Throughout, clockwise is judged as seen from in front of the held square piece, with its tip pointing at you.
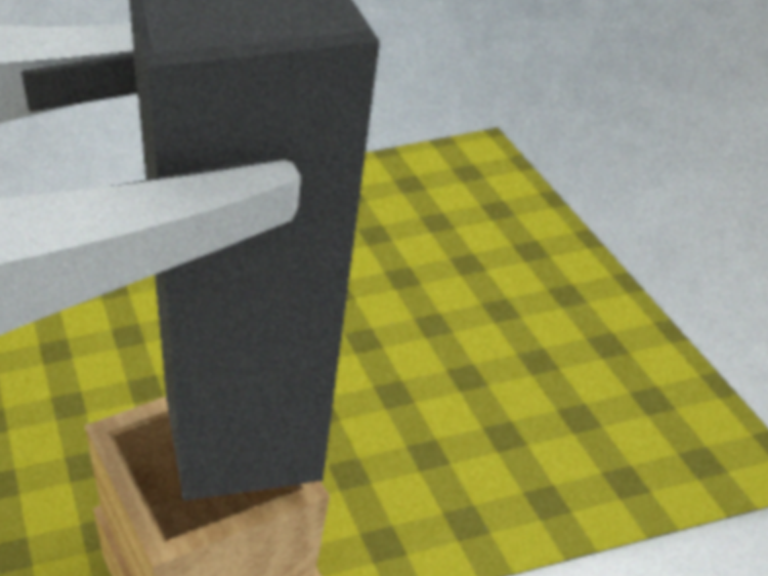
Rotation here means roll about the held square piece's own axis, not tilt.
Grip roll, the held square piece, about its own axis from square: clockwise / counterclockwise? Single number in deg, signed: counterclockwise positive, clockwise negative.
6
